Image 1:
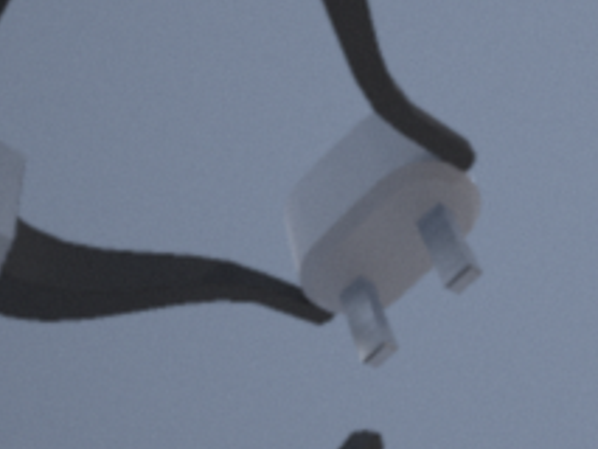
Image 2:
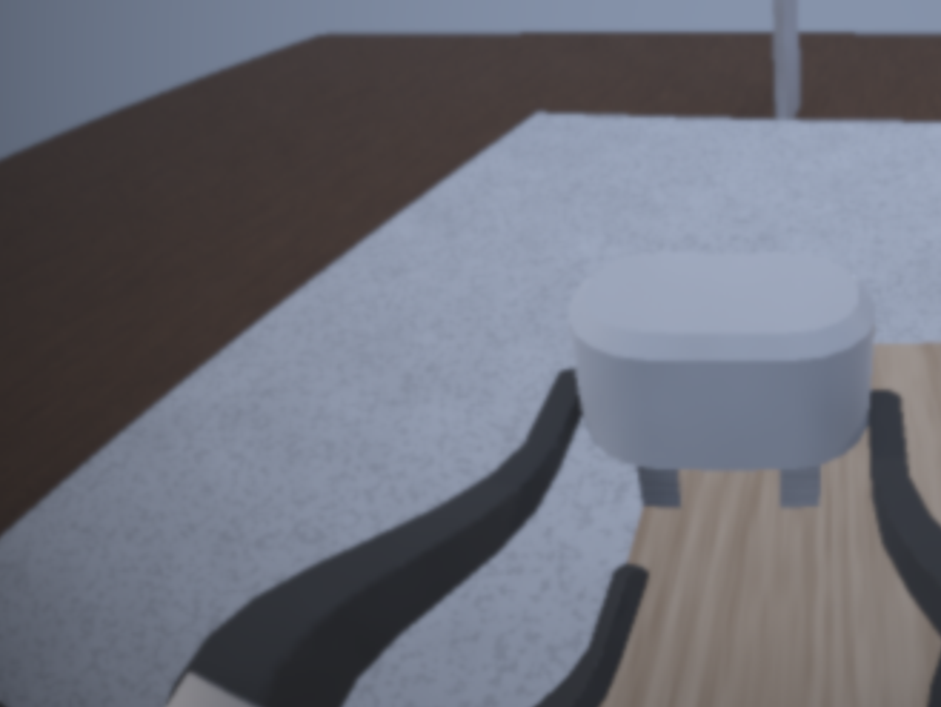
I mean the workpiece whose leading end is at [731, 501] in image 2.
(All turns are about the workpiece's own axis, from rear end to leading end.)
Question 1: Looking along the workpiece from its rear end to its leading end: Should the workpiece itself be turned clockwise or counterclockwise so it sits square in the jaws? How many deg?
Clockwise, 6.0 deg
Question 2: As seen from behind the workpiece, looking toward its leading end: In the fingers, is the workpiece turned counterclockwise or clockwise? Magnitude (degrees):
Counterclockwise, 6.0 deg
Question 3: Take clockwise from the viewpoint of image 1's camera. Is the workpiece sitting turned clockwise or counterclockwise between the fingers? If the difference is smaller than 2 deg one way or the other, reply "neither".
Clockwise
